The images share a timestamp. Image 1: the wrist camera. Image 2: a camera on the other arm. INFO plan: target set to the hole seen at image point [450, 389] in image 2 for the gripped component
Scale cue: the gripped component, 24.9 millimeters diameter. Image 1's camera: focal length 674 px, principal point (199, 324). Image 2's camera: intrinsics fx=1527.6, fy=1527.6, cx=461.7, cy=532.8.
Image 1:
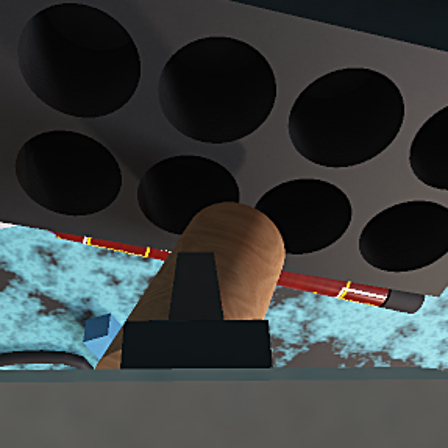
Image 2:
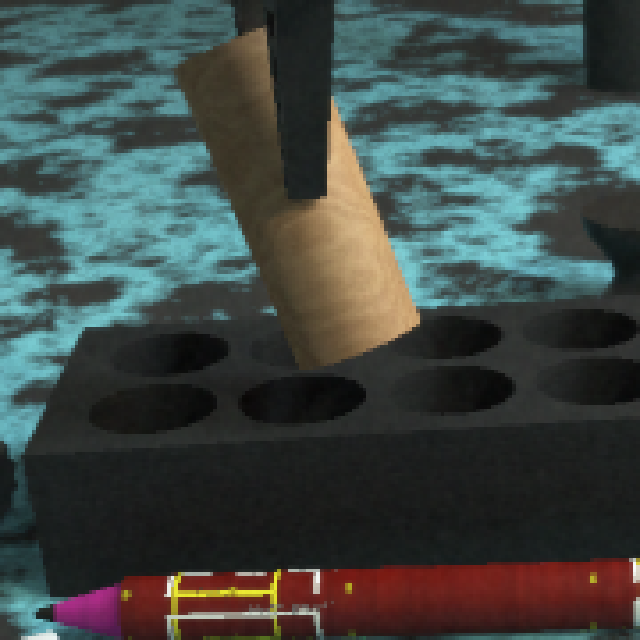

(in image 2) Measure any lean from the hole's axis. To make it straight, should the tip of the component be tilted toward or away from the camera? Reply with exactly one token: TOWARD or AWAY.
AWAY
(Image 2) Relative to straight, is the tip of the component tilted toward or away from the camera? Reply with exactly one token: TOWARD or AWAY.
TOWARD
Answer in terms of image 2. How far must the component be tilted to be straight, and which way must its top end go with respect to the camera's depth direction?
12.0 degrees, top end toward the camera
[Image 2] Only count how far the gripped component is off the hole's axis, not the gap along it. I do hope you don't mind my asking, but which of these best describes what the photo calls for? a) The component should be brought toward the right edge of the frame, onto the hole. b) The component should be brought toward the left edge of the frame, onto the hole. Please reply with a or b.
a
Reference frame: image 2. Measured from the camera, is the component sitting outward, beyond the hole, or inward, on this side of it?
Inward
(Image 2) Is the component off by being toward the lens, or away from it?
Toward the lens, 3.4 mm.
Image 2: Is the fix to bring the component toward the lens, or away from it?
Away from the lens, 3.4 mm.
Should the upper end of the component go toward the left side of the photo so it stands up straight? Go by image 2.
No
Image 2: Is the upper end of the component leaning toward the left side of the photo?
Yes
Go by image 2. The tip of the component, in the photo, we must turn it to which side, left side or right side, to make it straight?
left
